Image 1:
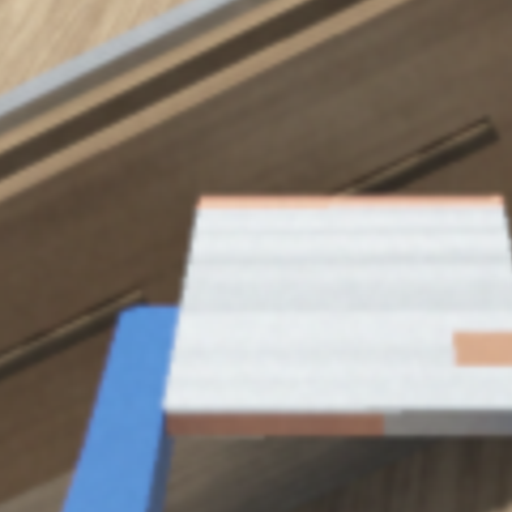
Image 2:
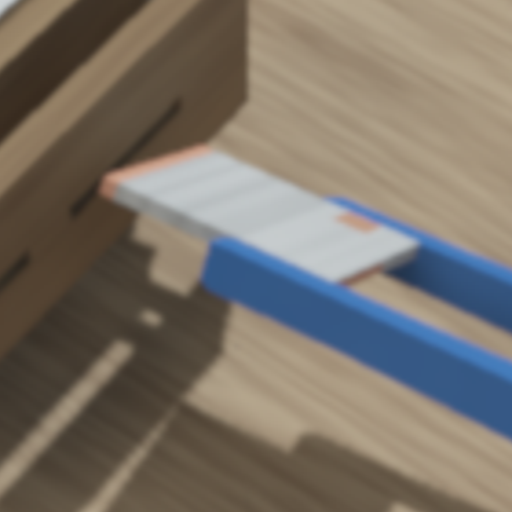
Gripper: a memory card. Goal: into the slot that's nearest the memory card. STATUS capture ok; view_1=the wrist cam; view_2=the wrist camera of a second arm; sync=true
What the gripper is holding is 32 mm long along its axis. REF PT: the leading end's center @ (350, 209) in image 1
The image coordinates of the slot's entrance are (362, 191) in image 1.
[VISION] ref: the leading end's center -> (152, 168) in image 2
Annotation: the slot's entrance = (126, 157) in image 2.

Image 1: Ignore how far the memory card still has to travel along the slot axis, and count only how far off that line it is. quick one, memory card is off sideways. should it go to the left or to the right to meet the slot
to the right
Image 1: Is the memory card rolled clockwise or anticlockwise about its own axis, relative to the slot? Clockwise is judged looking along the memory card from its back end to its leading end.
Clockwise
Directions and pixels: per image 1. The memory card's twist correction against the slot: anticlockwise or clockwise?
The twist correction is anticlockwise.
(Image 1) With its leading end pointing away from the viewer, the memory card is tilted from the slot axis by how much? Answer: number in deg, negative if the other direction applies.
0.0
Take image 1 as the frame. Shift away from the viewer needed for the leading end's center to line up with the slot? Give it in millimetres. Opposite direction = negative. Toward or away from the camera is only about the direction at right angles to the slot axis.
+0.4
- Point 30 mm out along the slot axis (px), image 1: (365, 378)
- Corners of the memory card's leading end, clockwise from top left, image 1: (200, 197), (500, 196), (500, 220), (201, 222)
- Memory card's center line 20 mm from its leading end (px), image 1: (351, 331)
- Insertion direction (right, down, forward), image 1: [0.00, -0.25, 0.97]
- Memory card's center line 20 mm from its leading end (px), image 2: (290, 230)
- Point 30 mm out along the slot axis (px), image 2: (333, 251)
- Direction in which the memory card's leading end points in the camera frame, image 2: [-0.84, -0.44, 0.30]
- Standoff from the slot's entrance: 4.3 mm
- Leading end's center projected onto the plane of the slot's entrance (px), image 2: (123, 155)
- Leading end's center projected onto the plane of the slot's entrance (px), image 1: (350, 187)
